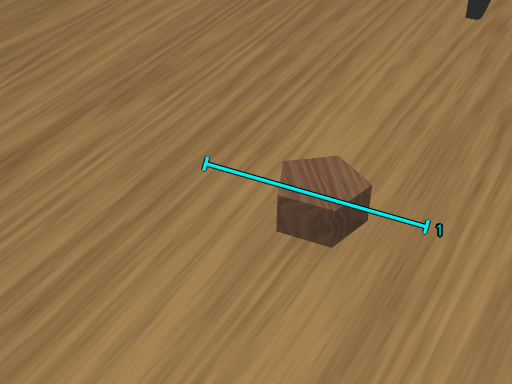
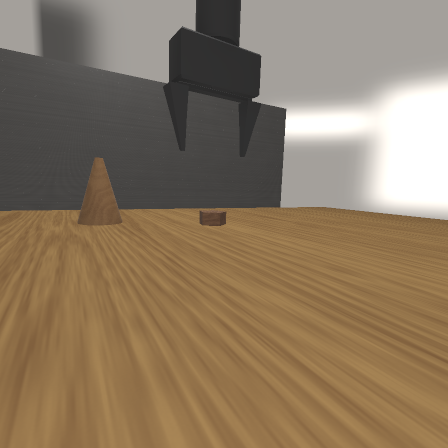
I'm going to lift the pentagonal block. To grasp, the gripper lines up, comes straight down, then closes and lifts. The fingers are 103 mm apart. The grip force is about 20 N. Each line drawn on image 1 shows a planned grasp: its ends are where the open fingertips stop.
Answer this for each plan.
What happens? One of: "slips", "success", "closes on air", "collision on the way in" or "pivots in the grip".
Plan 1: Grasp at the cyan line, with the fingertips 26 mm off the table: closes on air
